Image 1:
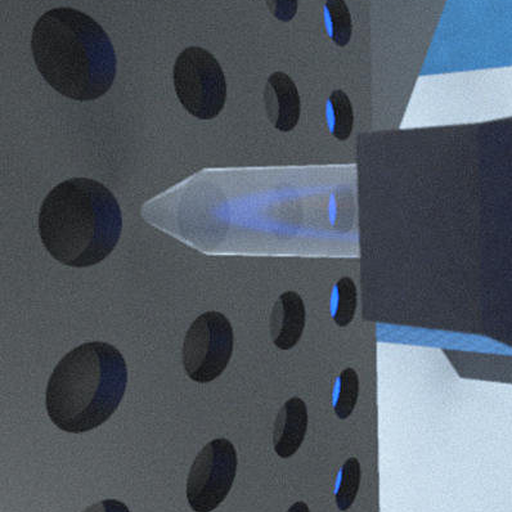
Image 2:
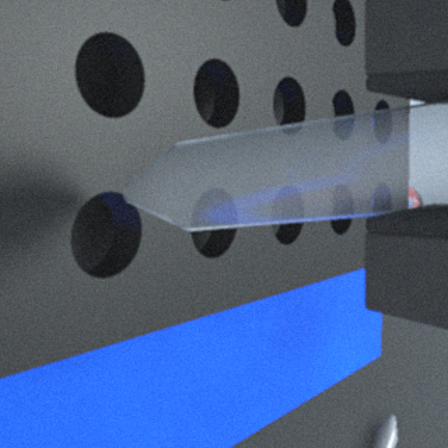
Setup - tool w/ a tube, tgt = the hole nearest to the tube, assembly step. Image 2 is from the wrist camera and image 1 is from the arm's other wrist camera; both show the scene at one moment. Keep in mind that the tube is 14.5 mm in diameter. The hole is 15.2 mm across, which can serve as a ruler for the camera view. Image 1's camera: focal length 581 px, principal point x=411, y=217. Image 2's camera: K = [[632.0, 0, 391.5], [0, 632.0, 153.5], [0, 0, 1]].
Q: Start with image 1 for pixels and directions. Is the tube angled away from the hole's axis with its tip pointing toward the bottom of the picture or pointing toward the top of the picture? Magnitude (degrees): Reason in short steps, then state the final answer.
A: Tip at x=148, y=211
30 mm back along its center line: x=300, y=211
If it were straight, that would be at x=288, y=211
The difference has a component of 0.2 px toward the top of the picture
At about 6.35 px/mm, that's 0.2 / 6.35 = 0.0 mm
Its back end leans asin(0.0 / 30) = 0° that way
Answer: 0°

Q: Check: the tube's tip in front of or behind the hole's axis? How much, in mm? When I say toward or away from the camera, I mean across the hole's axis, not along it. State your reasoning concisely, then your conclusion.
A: Image 1: tip at x=148, y=211, hole at x=83, y=222
Image 2: tip at x=131, y=192, hole at x=108, y=234
Let g be the gap along the axis, d the offset away from image 1's camera, and s the offset downward in image 1
s ≈ -1.8 mm
In image 1 it looks 10.0 mm out along the axis: 0.59 g + 0.81 d + 0.01 s = 10.0
In image 2 it looks 2.6 mm out along the axis: 0.67 g - 0.08 d + 0.74 s = 2.6
Solving: g = 6.8 mm, d = 7.4 mm
Answer: Behind, 7.4 mm

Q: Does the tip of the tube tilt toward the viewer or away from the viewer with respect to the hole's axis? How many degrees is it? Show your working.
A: If it were straight, the tube would be seen about 41° from end-on
It's seen about 48° from end-on
Its back end leans 48 - 41 = 7° away from the viewer, so its tip points toward the viewer
Answer: Toward, 7°

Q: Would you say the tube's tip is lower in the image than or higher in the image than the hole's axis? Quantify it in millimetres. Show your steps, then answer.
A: Tip at x=148, y=211, hole at x=83, y=222
Gap along the axis ≈ 6.8 mm
Pushed straight in, it lands at x=121, y=212
Its miss has a component of 10.4 px toward the top of the picture
Scale that way ≈ 5.71 px/mm
Offset = 10.4 / 5.71 = 1.8 mm
Answer: Higher, 1.8 mm
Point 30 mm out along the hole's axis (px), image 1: x=220, y=223
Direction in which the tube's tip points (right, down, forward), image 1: [-0.95, 0.00, 0.31]
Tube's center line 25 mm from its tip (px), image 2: x=252, y=178
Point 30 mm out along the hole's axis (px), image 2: x=247, y=244
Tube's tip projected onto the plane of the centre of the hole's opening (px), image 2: x=102, y=191
